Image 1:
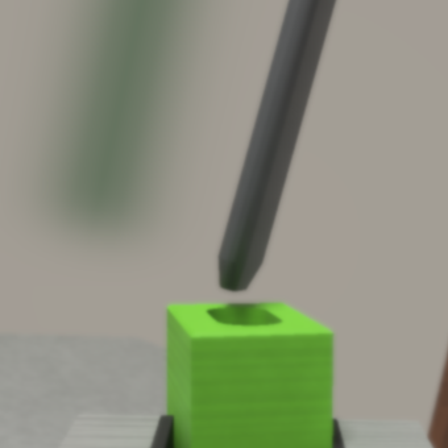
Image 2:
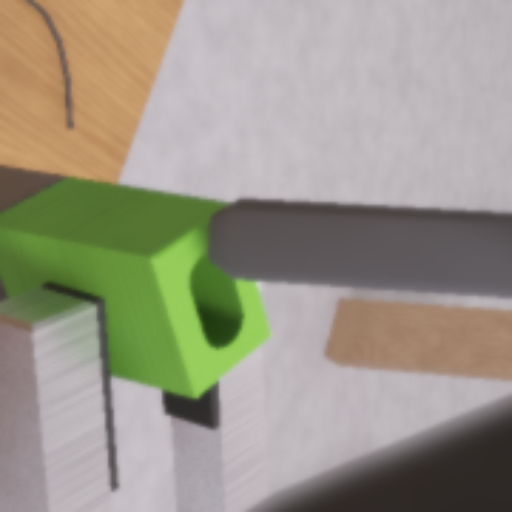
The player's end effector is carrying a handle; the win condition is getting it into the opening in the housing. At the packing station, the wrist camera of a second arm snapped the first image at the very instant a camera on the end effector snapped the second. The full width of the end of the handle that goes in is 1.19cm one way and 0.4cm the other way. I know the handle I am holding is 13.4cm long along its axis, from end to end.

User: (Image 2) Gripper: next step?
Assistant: Tilt the handle's back end 7° toward the bottom of the picture and 14° to the near side, pivoting on its leading end. Twist it 28° counterclockwise, as seen from its back end. Shift the handle 9 mm toward the bottom of the picture and 6 mm to the far side. Then guide it straight in.
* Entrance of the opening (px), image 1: (243, 315)
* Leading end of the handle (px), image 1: (233, 288)
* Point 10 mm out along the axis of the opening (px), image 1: (243, 235)
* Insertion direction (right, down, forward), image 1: [-0.01, 1.00, 0.06]
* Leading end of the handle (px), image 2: (213, 237)
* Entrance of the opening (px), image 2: (217, 300)
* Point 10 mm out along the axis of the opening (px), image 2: (268, 310)
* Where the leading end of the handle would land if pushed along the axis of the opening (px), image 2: (202, 235)
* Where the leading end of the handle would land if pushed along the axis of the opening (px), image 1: (233, 304)

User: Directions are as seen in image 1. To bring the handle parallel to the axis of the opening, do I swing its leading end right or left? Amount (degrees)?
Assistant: Right, 15°
